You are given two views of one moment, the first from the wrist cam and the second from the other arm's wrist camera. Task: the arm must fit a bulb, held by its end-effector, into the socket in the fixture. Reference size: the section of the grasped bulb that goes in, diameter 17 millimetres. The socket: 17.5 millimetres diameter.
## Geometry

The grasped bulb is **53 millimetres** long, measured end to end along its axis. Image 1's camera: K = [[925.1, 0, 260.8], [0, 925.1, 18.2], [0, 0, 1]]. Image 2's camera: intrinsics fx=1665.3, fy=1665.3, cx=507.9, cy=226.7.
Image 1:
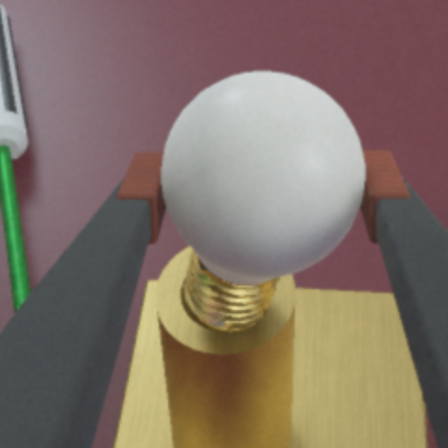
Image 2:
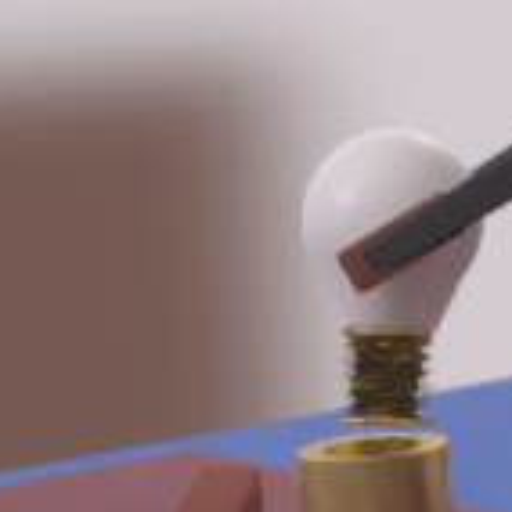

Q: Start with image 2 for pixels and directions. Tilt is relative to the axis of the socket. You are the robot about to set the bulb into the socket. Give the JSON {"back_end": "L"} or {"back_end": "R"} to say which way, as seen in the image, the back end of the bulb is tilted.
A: {"back_end": "R"}

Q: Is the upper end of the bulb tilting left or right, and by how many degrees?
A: Right, 6.9 degrees

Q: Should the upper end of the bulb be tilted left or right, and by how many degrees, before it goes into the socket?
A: Left, 6.9 degrees

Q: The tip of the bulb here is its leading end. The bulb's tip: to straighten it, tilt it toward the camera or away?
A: Away, by 10.3°.

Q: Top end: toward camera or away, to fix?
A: toward

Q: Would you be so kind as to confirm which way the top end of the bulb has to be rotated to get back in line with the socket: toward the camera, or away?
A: Toward

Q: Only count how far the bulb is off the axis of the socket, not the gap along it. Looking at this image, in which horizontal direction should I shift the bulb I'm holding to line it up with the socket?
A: To the left.
